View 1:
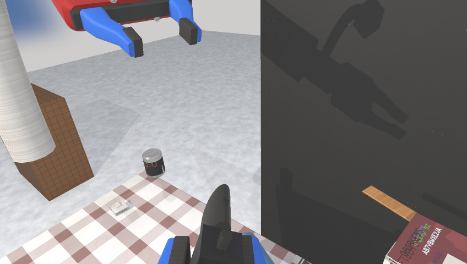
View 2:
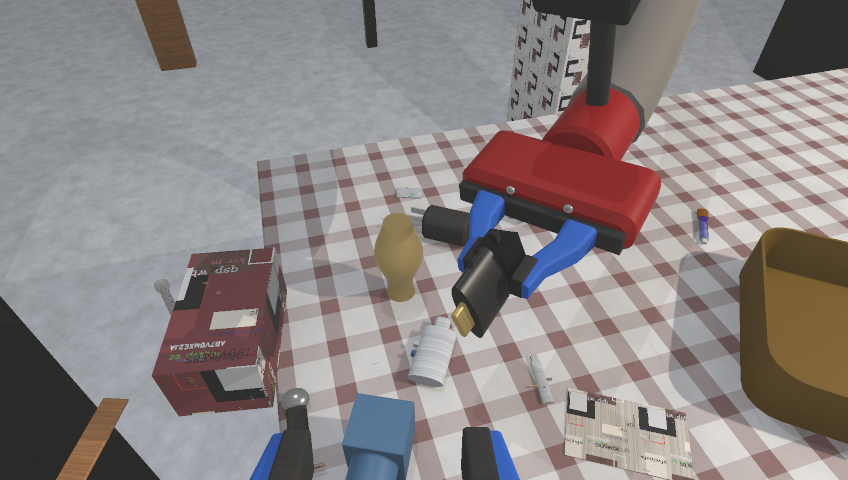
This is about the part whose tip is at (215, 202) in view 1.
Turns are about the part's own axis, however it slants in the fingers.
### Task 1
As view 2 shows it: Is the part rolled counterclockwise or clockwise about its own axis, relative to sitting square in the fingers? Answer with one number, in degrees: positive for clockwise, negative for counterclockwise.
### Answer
-18
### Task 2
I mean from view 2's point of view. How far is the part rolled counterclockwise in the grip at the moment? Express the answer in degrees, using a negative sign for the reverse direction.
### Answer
18
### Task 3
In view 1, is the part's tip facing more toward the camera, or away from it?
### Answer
away
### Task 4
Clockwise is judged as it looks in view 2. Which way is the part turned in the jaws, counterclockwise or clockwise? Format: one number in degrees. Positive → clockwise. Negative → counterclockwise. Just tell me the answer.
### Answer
-18
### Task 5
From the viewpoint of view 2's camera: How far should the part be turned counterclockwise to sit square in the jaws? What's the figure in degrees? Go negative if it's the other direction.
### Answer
-18
